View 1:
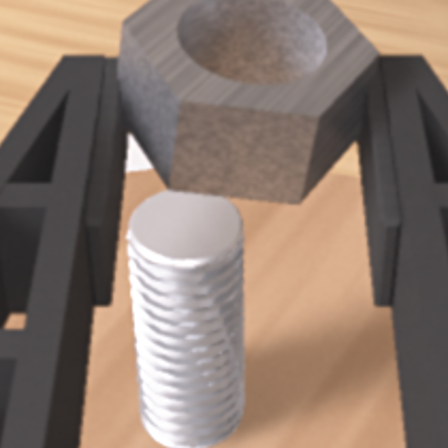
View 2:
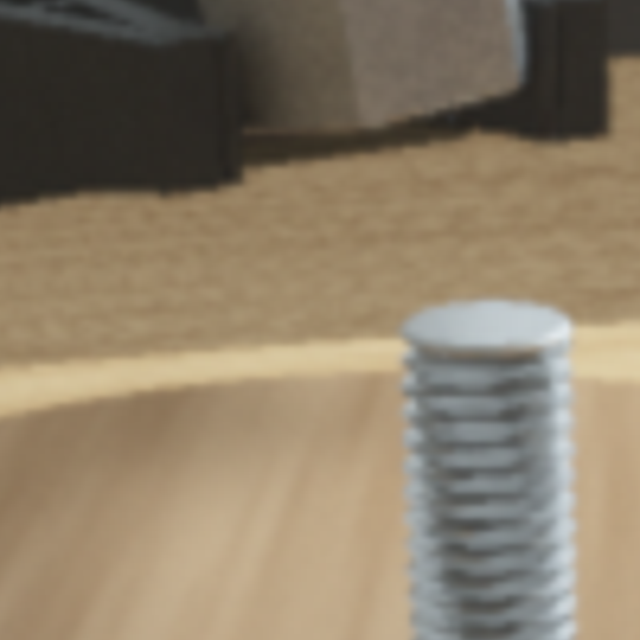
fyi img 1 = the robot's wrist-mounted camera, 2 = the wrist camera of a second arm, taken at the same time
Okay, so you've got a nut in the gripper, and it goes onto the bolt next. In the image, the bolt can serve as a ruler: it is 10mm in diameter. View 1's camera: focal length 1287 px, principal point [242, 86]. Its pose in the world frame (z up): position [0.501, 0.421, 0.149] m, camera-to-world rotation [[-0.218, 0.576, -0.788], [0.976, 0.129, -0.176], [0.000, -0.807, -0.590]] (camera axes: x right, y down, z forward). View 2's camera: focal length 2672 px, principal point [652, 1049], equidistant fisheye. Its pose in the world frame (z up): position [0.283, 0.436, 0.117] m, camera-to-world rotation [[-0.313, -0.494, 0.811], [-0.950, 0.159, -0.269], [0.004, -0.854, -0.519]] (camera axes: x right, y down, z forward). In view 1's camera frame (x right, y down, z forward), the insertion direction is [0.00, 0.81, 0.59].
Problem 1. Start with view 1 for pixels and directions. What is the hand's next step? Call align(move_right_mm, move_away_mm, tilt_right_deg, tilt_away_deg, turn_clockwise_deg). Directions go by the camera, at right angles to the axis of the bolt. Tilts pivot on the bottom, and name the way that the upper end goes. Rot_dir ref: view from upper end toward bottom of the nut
align(-4.1, 4.0, -8, 3, 0)
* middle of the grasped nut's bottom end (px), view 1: [236, 127]
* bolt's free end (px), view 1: [185, 222]
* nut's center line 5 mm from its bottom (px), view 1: [245, 75]
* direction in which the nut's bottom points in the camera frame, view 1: [-0.13, 0.77, 0.62]
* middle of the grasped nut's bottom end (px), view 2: [380, 92]
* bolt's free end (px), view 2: [485, 322]
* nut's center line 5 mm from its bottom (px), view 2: [365, 6]
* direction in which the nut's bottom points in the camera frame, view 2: [0.13, 0.83, 0.54]
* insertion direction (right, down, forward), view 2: [0.00, 0.85, 0.52]
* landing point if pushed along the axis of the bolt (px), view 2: [387, 318]
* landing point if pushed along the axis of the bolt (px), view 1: [236, 255]
